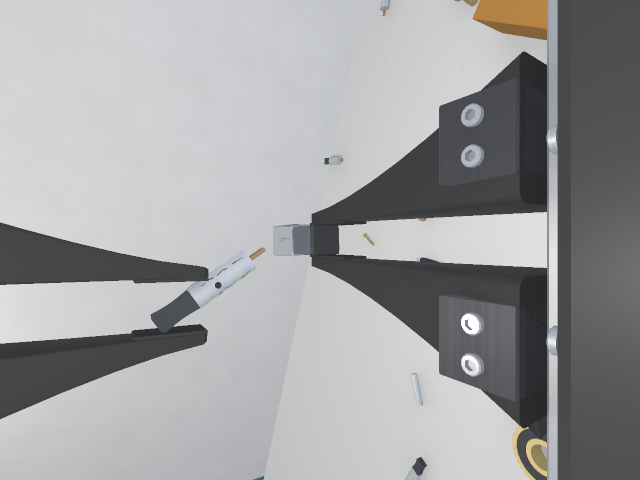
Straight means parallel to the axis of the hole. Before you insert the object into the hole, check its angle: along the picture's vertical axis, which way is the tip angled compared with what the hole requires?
Up

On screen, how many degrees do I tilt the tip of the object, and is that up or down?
34°, down

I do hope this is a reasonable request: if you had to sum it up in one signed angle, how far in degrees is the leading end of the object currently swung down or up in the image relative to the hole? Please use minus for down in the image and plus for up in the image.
+34°

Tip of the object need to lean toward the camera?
No

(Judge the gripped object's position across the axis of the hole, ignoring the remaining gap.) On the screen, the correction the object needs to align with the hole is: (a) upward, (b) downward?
(a) upward

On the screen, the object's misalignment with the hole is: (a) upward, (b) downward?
(b) downward

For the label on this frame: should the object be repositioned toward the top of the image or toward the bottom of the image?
Top
